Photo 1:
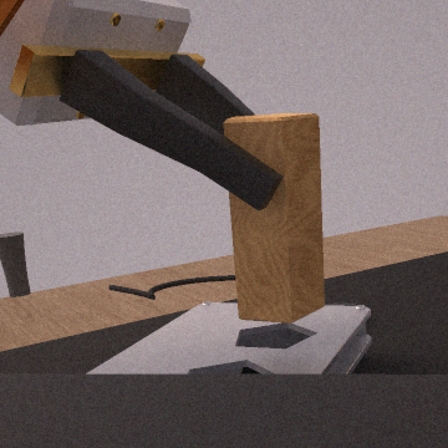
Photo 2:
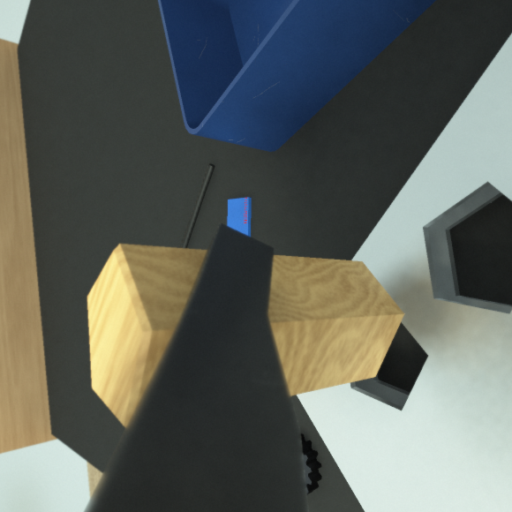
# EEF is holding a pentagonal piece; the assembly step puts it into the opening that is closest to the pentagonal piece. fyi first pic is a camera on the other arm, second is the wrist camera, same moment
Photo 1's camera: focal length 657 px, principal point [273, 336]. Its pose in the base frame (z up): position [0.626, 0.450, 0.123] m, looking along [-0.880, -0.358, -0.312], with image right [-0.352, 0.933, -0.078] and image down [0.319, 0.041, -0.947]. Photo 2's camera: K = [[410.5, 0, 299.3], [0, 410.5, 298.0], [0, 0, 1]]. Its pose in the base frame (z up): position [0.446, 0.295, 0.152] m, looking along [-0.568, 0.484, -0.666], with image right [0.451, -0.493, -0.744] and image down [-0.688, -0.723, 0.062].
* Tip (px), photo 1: [278, 310]
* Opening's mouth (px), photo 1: [273, 335]
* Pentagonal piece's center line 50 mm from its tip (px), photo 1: [272, 194]
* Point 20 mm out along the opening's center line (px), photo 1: [269, 294]
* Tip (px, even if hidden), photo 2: [356, 320]
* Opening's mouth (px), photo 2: [379, 357]
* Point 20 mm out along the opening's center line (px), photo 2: [344, 366]
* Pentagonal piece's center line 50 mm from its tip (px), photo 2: [232, 329]
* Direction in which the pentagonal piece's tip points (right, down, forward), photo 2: [0.75, -0.01, 0.67]
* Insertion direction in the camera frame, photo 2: [0.74, -0.06, 0.67]
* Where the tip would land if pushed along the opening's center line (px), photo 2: [386, 315]
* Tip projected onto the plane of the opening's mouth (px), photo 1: [281, 346]
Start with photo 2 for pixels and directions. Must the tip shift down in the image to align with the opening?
Yes
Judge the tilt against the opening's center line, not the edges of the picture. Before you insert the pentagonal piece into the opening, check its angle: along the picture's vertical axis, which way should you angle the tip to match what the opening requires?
Up
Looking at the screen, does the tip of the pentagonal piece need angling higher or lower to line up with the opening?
Higher
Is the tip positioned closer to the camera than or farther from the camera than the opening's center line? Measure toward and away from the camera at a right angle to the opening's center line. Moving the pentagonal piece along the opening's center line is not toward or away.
Closer
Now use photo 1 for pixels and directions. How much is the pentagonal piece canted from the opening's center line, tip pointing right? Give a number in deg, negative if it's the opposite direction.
-1
